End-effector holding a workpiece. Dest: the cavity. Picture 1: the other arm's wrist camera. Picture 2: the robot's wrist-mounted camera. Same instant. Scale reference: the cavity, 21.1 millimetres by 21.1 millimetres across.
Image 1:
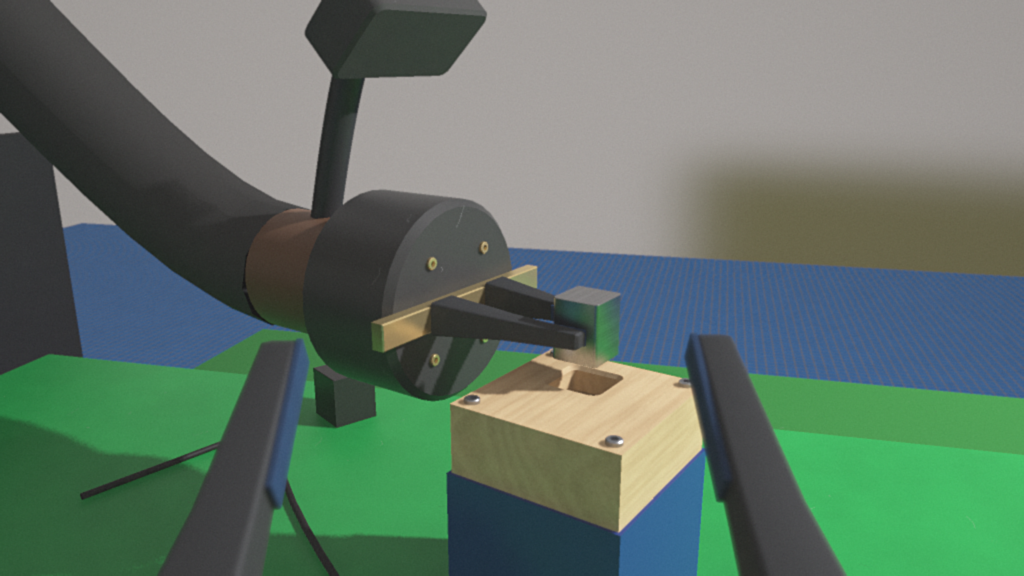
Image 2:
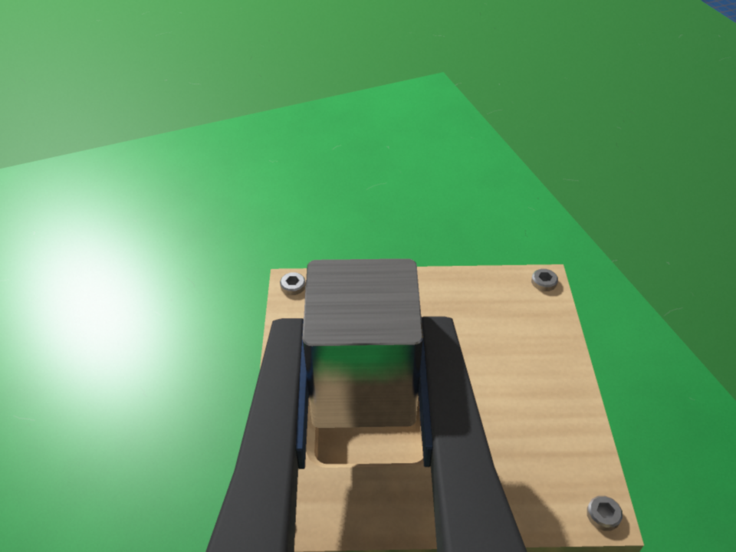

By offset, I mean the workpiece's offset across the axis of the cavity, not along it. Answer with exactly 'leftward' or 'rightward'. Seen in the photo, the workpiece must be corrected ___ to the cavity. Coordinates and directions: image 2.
rightward

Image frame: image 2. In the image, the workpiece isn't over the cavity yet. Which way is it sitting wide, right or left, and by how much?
Left, 1.1 mm
